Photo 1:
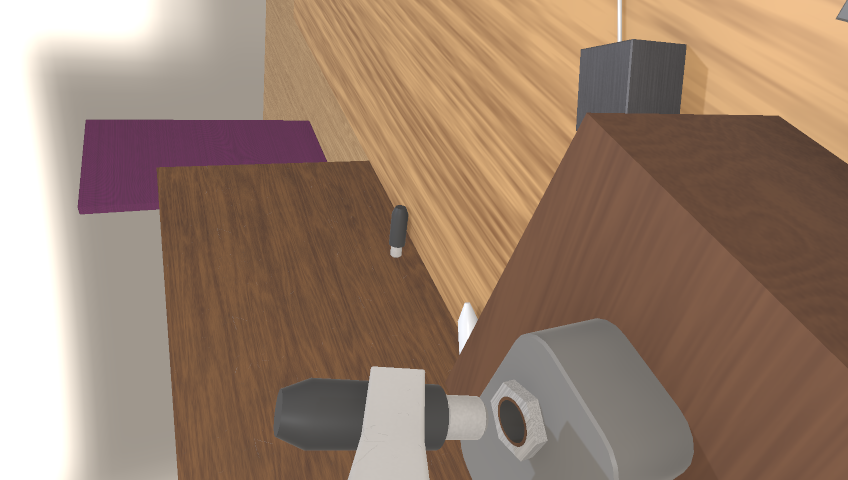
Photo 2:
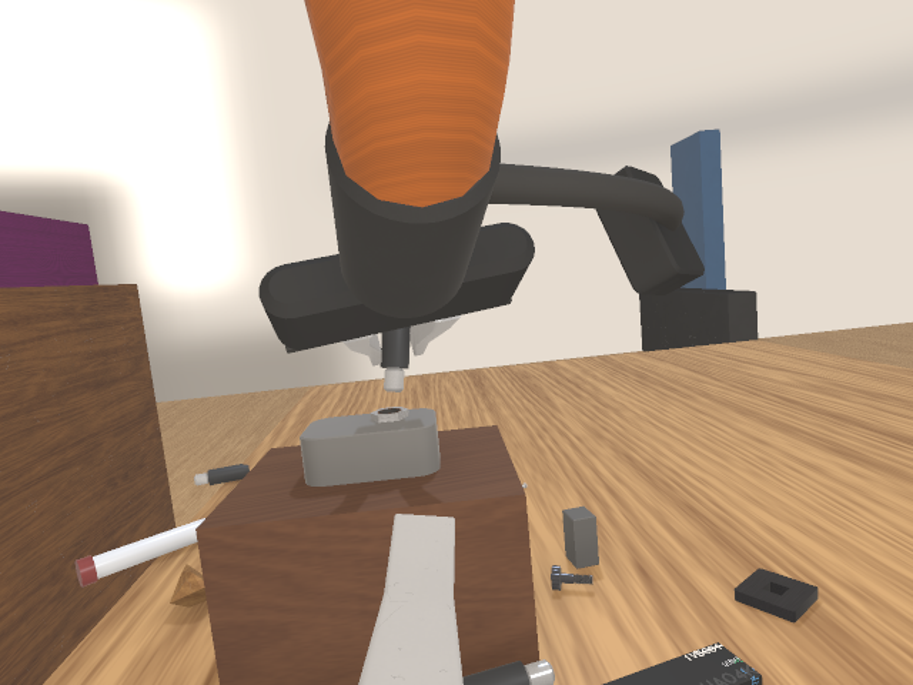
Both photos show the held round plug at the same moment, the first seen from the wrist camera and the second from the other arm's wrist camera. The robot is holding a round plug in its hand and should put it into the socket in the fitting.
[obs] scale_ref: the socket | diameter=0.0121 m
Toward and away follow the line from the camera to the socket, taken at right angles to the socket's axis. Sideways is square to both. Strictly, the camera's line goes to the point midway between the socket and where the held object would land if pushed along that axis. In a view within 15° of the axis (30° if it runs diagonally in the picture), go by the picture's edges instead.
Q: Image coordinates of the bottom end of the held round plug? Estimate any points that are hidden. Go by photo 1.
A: x=481, y=417
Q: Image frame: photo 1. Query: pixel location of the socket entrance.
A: x=511, y=421
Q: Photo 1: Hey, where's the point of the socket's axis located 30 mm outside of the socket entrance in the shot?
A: x=417, y=449
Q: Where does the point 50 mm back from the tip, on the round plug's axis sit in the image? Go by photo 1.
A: x=299, y=413
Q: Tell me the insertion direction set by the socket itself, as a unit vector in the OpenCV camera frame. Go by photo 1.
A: [0.90, -0.10, 0.43]
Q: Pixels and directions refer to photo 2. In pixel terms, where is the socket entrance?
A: x=389, y=411
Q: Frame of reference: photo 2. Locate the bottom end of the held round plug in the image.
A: x=393, y=391
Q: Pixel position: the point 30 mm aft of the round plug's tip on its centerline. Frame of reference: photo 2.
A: x=395, y=340
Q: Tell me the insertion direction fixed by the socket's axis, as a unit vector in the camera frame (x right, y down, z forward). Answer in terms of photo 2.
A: [0.09, 0.99, 0.12]
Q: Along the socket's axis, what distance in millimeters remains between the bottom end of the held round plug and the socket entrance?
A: 10.6 mm
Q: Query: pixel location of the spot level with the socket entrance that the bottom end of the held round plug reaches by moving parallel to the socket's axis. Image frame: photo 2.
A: x=395, y=409
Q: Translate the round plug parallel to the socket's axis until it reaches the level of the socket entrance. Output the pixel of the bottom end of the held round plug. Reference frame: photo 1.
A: x=512, y=408
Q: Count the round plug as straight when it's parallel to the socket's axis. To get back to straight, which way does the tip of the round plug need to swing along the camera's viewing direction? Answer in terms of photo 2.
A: Away from the camera
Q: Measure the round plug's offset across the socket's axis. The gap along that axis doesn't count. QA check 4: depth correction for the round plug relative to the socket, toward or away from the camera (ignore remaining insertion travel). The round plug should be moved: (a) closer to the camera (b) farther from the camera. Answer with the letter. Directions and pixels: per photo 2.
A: a
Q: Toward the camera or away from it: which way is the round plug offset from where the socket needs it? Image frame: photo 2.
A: Away
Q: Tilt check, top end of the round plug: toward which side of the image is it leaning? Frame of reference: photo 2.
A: Right
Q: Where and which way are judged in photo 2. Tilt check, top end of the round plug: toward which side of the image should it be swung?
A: Left
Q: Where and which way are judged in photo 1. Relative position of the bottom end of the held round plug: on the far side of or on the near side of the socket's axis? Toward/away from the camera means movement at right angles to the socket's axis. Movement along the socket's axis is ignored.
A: near side
